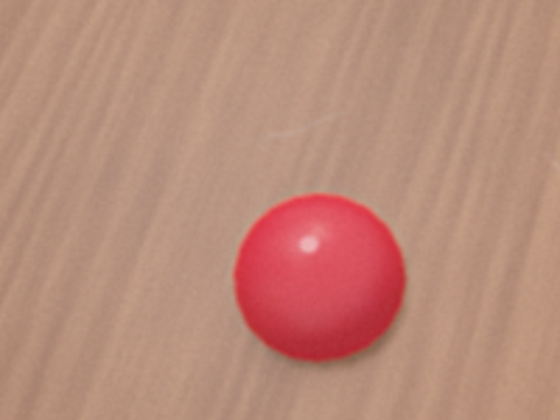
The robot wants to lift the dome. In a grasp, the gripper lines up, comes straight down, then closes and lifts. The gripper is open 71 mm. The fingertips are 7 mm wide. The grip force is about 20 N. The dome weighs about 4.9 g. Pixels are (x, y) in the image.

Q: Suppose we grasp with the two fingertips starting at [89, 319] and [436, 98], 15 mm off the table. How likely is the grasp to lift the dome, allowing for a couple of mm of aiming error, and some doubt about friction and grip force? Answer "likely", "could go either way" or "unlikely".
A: unlikely
